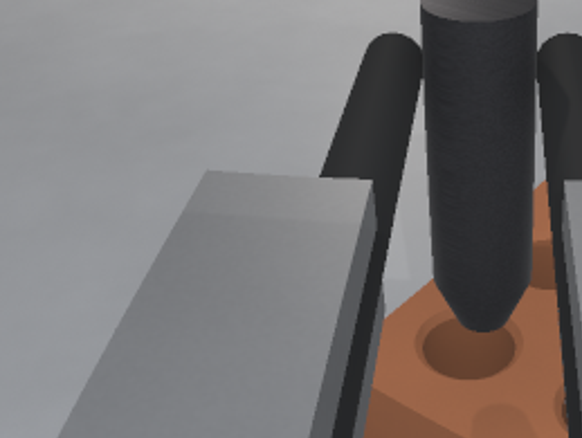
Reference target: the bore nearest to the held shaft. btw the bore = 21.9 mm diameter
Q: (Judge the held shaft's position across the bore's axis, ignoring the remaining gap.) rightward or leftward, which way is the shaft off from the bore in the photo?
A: rightward
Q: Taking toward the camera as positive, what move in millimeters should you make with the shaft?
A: -1.6 mm
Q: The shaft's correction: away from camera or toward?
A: Away from the camera.
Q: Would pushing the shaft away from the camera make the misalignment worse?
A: No
